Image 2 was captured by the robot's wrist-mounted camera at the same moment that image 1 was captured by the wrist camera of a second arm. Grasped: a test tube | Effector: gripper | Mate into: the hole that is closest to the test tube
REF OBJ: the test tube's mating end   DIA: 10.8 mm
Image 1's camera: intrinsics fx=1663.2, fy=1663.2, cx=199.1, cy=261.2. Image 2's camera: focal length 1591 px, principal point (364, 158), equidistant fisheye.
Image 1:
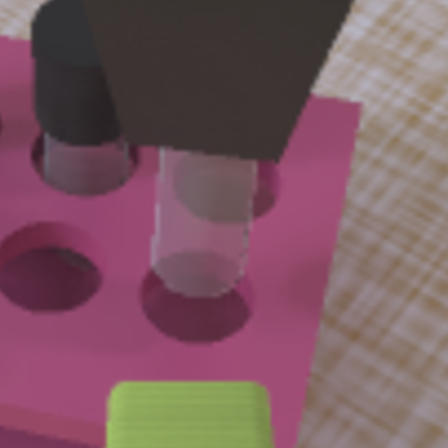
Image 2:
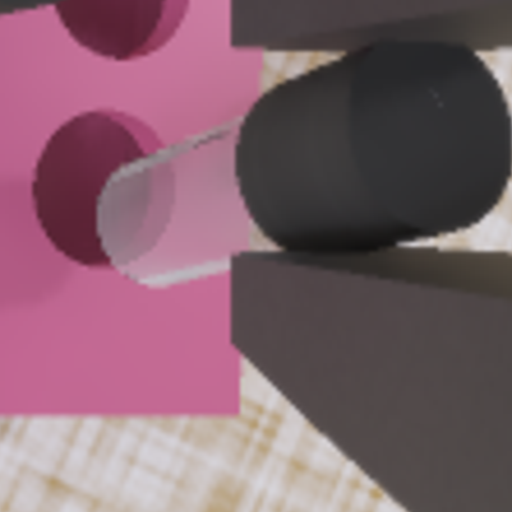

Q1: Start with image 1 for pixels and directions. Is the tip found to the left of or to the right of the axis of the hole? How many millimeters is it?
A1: Left, 0.2 mm

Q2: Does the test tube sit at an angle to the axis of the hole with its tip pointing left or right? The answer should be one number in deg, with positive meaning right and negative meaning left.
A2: 0

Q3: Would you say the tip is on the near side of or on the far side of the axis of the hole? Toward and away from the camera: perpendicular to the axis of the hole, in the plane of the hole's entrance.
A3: Near side

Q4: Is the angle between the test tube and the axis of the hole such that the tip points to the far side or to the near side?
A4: Near side

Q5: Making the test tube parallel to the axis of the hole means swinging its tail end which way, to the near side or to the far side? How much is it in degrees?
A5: Near side, 10°
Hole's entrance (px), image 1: (197, 296)
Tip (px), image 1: (198, 268)
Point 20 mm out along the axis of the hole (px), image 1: (207, 191)
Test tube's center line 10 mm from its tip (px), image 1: (204, 203)
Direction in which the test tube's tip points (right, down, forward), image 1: [-0.07, 0.73, 0.68]
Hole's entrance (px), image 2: (105, 189)
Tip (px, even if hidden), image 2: (150, 223)
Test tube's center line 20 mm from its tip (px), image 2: (267, 184)
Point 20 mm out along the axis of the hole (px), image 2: (212, 194)
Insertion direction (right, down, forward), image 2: [-0.56, 0.00, 0.83]
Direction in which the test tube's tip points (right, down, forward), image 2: [-0.55, 0.17, 0.82]
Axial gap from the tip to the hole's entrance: 9.1 mm
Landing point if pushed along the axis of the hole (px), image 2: (105, 219)
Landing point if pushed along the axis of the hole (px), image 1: (194, 313)

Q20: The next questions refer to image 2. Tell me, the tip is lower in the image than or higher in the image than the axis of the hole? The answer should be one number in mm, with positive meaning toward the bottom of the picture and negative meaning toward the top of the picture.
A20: +2.7
